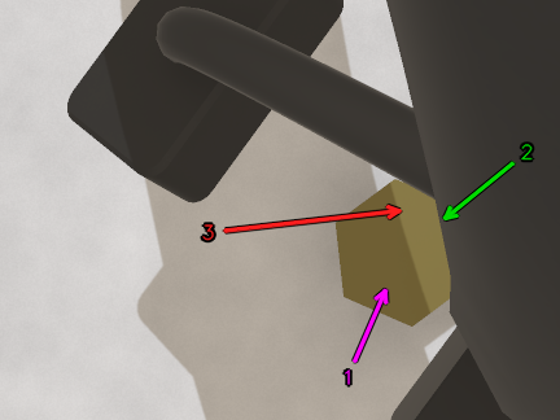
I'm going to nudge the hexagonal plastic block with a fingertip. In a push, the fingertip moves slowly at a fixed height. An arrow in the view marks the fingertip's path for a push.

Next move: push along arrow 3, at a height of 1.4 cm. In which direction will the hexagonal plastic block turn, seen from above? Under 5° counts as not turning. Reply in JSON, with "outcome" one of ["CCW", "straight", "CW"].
{"outcome": "CW"}

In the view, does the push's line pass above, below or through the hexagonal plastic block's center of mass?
Above it

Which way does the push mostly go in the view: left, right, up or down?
right

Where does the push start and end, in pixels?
From [225, 230] to [398, 210]
